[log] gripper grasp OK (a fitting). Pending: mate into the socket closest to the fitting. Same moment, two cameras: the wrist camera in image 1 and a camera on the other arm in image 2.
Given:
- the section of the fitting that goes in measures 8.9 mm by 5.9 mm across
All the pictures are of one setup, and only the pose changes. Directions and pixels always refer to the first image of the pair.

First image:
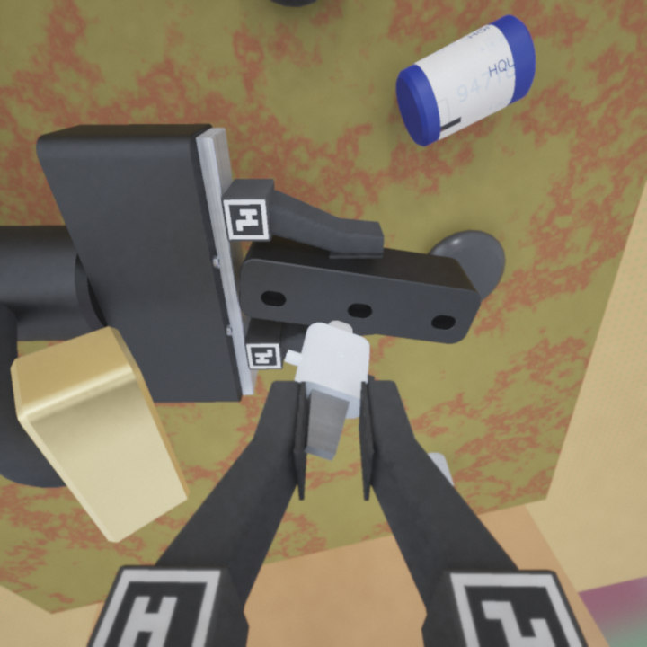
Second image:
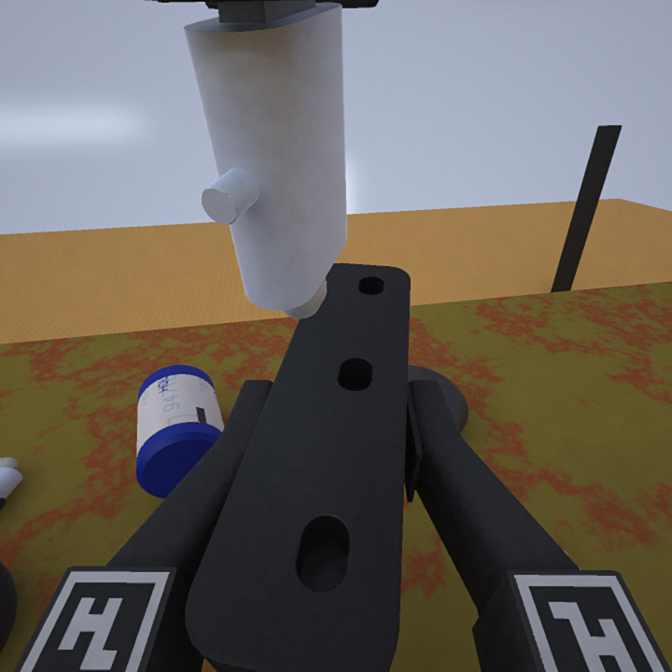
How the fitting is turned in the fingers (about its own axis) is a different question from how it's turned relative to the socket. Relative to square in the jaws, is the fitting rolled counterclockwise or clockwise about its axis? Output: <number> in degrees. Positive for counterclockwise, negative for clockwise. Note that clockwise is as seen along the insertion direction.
-20
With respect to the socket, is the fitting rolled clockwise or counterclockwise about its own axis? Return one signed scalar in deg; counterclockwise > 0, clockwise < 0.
-10
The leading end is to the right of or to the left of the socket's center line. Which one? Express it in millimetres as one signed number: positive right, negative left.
-8.0
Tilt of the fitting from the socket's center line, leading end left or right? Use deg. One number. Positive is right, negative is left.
6
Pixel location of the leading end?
[340, 328]
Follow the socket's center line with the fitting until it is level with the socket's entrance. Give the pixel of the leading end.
[339, 293]
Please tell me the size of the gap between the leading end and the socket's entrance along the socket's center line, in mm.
24.6 mm

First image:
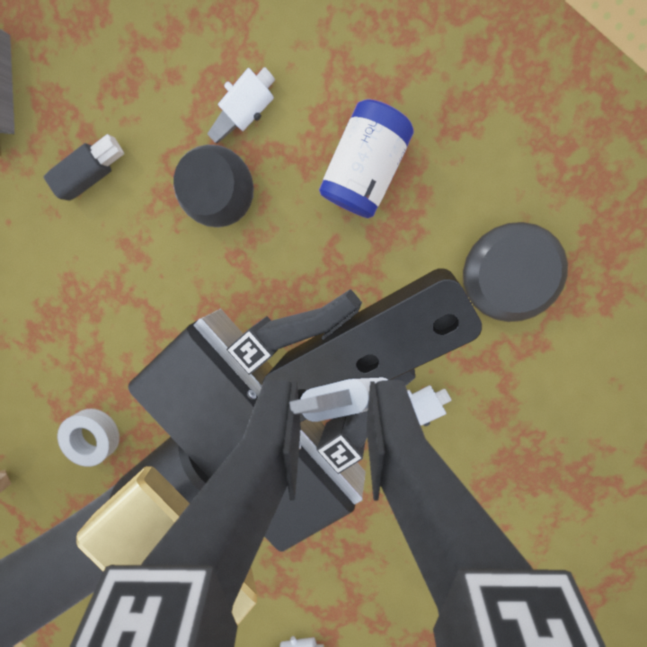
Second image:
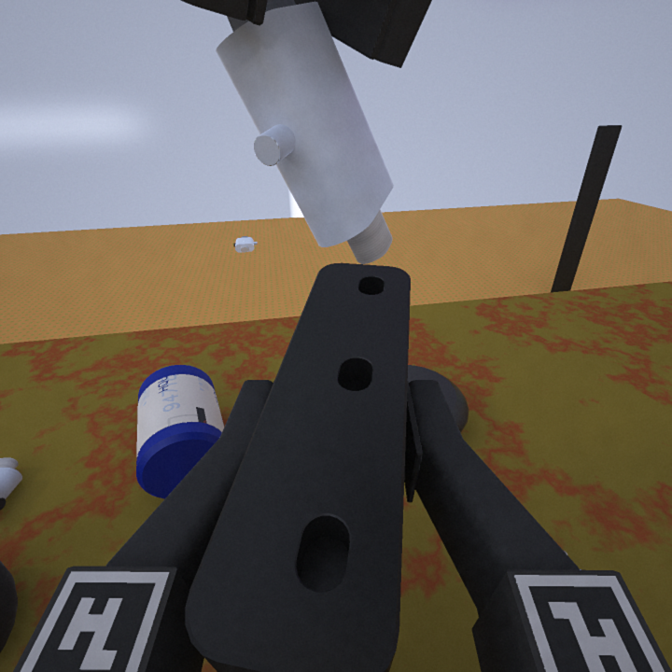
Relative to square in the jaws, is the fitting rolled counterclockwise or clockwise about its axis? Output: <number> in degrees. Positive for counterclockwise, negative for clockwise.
13
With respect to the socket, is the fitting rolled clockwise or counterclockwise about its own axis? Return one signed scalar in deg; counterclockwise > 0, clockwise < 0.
-12
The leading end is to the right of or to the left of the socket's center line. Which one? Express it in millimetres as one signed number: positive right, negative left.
4.2
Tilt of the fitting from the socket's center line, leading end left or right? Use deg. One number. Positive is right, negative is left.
17
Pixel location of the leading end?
[371, 395]
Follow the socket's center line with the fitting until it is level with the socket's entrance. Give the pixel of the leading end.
[377, 365]
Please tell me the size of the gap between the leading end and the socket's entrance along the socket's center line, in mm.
27.2 mm

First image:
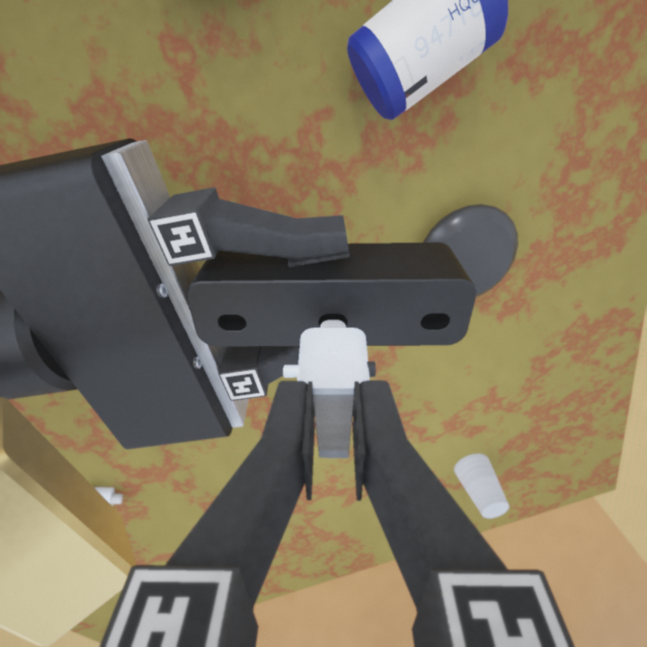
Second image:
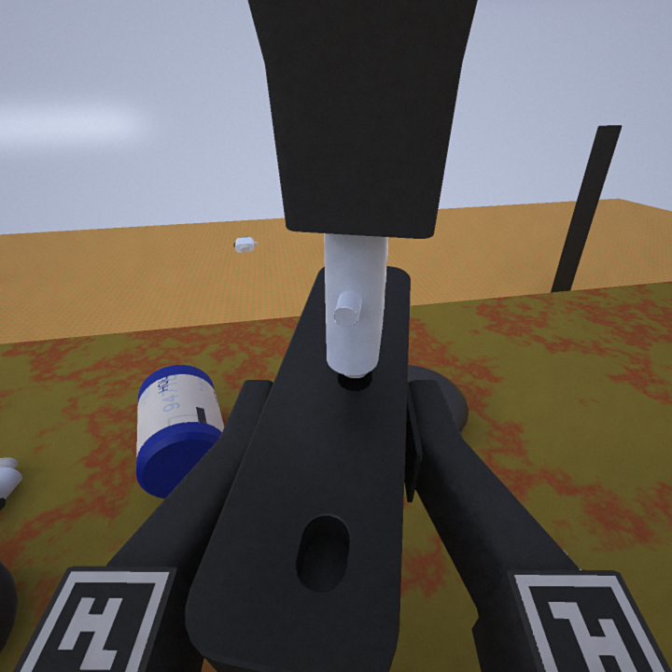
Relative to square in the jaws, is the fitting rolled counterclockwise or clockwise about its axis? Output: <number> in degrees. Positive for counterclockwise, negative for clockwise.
0
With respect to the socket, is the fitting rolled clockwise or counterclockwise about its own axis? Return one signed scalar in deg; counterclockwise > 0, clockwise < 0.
0
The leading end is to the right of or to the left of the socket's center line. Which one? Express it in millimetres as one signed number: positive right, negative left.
0.0
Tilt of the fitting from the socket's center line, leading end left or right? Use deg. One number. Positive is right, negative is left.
0
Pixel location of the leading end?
[333, 326]
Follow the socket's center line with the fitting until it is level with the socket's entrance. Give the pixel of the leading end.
[333, 322]
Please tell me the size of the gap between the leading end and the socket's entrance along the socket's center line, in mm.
2.6 mm
